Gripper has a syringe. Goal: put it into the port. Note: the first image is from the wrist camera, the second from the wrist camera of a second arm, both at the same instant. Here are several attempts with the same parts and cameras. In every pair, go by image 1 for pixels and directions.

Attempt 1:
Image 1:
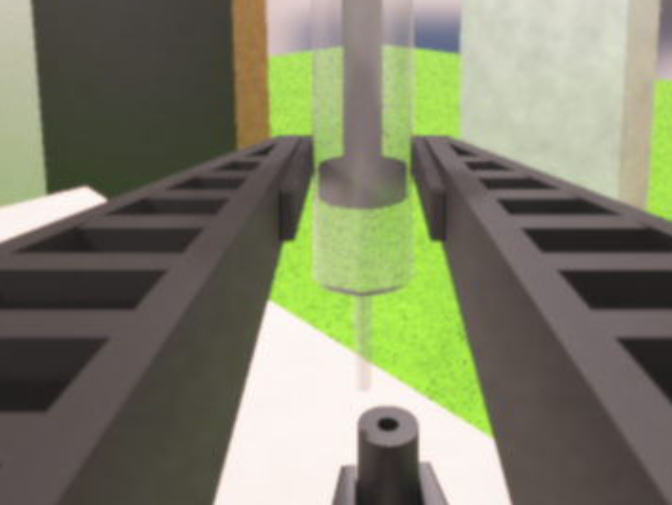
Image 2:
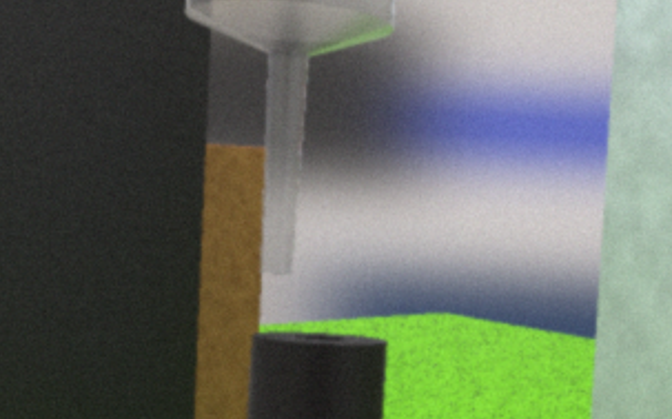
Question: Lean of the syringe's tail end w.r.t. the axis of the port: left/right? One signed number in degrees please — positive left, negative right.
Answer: 0
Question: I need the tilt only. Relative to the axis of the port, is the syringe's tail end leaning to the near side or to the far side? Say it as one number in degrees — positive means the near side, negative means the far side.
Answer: 0
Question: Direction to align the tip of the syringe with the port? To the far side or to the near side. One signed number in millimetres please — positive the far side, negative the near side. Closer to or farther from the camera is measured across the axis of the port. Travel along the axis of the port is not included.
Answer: -3
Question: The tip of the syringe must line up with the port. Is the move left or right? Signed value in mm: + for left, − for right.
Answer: -5
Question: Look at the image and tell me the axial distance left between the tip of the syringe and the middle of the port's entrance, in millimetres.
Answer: 6 mm

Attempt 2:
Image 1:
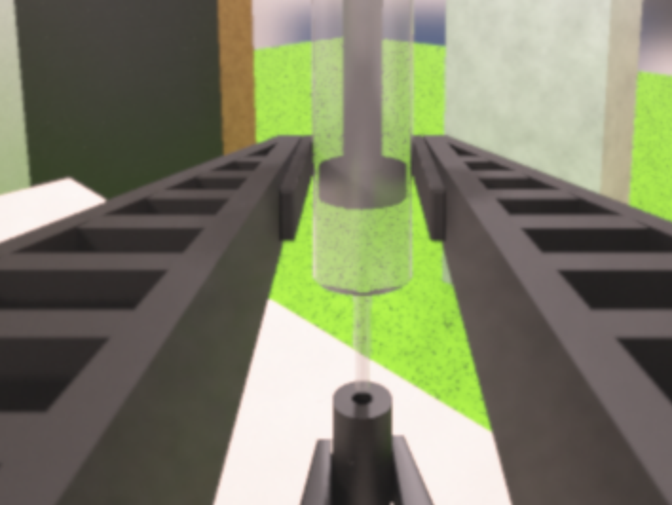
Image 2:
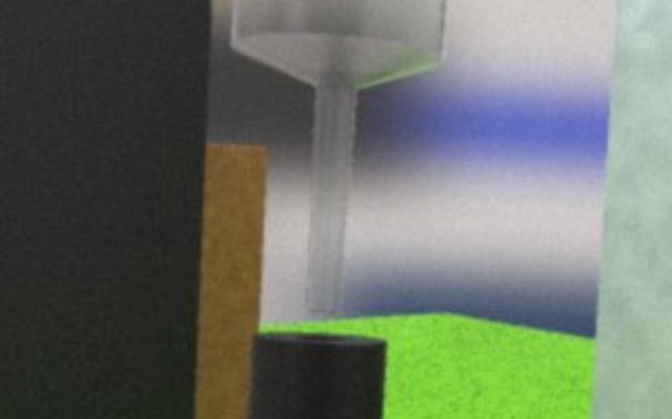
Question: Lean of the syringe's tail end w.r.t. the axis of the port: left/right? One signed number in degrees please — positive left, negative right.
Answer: 0
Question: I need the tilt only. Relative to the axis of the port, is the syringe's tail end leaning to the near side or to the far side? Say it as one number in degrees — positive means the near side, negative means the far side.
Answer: 0
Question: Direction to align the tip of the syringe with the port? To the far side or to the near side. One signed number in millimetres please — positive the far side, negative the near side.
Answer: 0
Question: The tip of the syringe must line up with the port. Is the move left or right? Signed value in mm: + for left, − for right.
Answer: 0
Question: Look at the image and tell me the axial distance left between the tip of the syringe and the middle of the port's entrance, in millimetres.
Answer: 2 mm

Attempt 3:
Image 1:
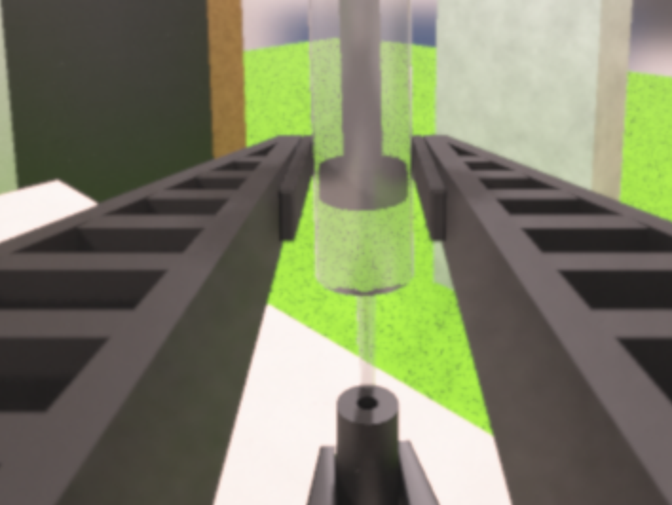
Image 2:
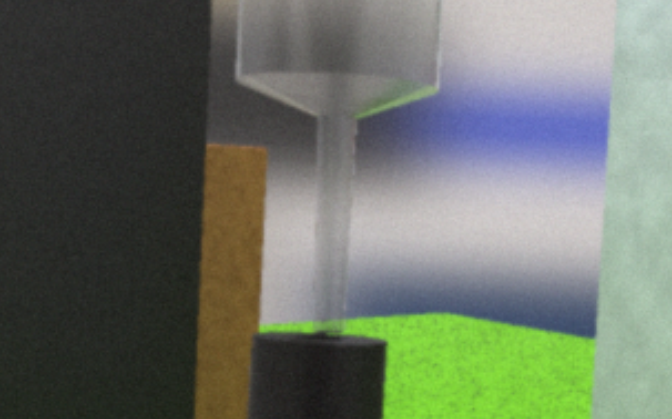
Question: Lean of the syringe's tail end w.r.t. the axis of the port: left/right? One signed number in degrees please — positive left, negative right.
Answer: 1
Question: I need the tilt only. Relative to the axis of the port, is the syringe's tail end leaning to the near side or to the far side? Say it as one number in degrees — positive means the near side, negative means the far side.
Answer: 1
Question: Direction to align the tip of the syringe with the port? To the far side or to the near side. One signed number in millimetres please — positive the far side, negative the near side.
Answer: -6
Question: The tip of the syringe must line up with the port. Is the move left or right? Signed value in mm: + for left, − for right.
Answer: 0
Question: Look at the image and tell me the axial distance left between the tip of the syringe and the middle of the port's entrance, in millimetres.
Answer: 0 mm
